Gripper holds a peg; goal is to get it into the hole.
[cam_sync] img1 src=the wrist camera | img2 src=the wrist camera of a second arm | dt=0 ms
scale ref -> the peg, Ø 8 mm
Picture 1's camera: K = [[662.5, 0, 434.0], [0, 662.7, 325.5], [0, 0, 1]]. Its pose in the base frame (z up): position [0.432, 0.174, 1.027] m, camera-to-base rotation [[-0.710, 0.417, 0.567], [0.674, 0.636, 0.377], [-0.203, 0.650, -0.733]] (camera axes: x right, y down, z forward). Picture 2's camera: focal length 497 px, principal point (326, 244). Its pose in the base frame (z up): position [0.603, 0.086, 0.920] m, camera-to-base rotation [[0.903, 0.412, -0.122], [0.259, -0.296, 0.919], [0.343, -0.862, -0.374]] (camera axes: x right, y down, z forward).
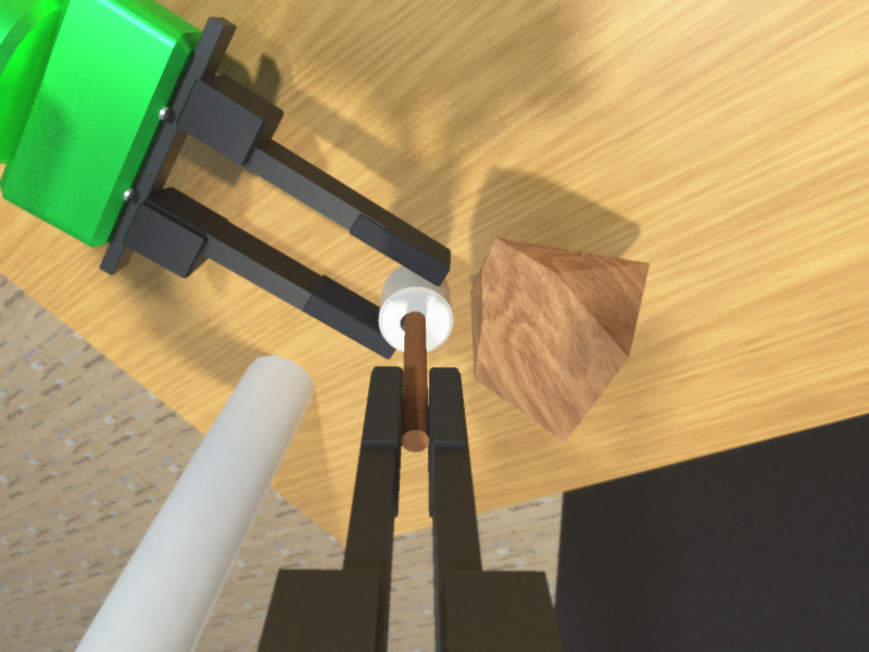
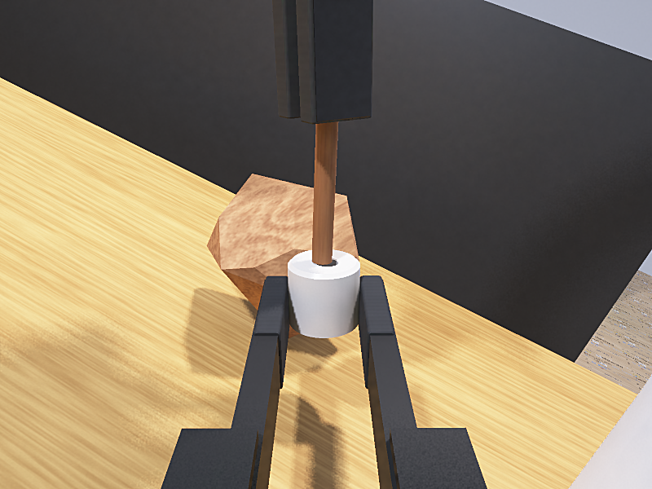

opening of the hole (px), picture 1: (411, 323)
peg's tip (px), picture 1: (415, 320)
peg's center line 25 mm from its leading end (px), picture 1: (415, 354)
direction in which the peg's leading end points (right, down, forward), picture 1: [-0.02, -0.48, 0.88]
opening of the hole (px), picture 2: (327, 262)
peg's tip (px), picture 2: (321, 260)
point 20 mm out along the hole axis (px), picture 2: (327, 213)
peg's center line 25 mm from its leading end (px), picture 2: (324, 198)
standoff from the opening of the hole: 0.0003 m
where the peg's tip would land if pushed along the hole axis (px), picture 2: (321, 261)
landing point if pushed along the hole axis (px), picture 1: (415, 320)

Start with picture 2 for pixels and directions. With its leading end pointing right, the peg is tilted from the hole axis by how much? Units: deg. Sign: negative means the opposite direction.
-2

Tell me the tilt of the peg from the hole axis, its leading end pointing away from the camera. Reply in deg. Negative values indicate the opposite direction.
-1

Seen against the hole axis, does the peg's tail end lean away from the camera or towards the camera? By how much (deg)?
1° away
